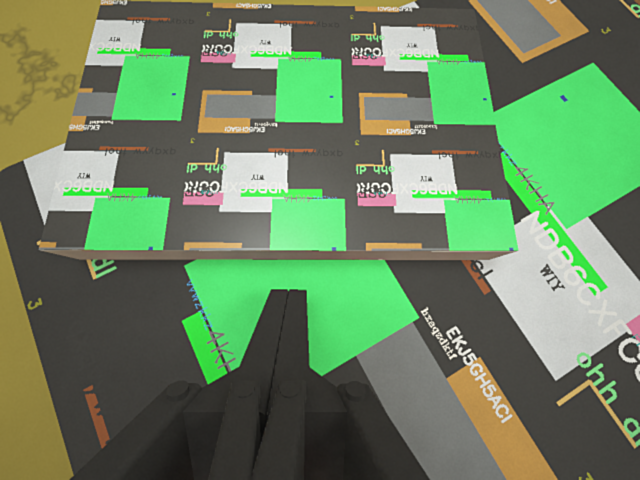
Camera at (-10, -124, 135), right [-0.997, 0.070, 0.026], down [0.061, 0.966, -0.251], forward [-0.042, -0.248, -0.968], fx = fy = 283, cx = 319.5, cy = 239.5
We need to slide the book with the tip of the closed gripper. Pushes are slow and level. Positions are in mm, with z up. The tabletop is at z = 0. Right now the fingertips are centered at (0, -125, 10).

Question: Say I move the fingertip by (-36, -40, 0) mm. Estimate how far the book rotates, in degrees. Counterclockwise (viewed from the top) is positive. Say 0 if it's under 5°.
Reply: 15

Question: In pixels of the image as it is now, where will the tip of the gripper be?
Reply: (362, 217)
